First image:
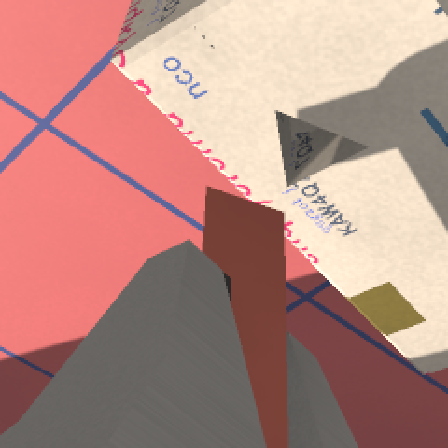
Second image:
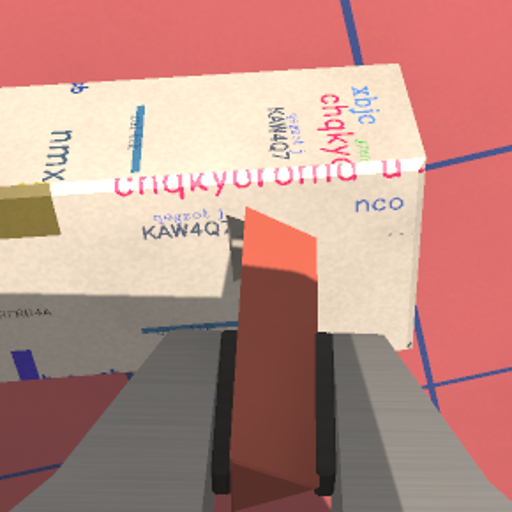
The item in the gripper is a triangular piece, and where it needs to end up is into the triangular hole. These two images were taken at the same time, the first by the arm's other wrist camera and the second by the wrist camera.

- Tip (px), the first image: (235, 213)
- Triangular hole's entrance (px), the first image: (310, 149)
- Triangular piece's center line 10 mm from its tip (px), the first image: (233, 277)
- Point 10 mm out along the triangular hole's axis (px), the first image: (304, 206)
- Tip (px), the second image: (269, 235)
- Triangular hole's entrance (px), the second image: (256, 247)
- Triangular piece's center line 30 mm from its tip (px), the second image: (261, 444)
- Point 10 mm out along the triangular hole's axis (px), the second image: (259, 300)
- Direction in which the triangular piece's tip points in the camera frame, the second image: [-0.01, -0.71, 0.70]
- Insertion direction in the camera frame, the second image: [-0.10, -0.67, 0.74]
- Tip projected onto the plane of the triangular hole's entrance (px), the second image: (266, 194)
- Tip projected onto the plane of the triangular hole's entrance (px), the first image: (242, 168)
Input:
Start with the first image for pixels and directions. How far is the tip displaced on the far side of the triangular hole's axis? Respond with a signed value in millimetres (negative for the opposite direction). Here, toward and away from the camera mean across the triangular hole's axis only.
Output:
4.7
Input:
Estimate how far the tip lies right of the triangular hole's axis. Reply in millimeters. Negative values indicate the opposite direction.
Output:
-7.9
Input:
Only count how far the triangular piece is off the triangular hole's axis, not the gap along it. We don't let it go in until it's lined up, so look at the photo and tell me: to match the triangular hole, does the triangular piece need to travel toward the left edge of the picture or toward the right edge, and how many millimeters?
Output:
Toward the right edge, 7.9 mm
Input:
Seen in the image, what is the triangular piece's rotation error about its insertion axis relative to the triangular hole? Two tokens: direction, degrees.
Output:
clockwise 4
